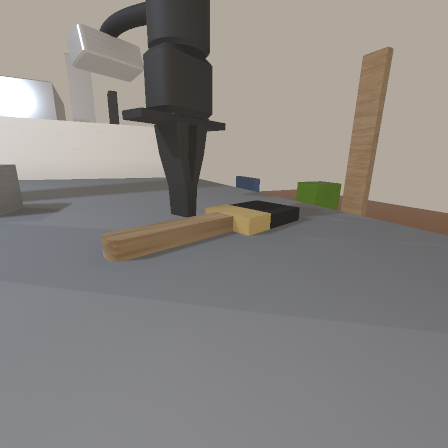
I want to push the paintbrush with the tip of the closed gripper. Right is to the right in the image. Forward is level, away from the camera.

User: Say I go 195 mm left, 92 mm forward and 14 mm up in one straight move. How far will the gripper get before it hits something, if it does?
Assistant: All the way
